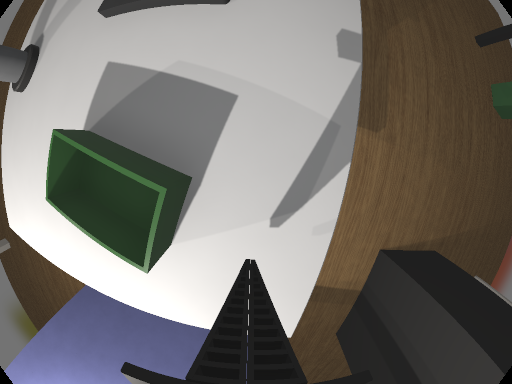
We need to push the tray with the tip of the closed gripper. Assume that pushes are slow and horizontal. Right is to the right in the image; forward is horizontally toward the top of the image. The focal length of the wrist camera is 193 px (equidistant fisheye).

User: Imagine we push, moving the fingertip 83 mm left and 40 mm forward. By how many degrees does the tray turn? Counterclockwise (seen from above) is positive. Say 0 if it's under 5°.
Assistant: 0
